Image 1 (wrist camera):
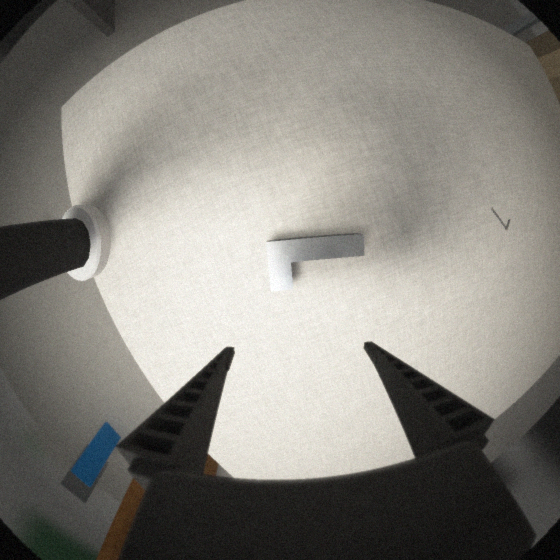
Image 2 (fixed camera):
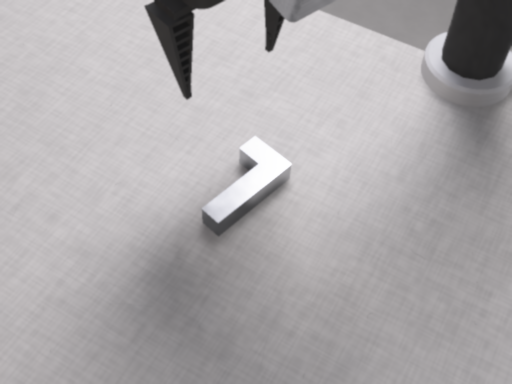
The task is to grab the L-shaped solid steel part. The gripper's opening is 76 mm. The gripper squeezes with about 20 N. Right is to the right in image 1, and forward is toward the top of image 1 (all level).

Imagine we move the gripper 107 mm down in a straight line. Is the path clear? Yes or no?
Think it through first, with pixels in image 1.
Path of the gripper's tip: (300, 349) to (291, 293)
Height above the table: 98 mm to -9 mm
After 100 mm, a finger hits the table at (252, 294).
Answer: No
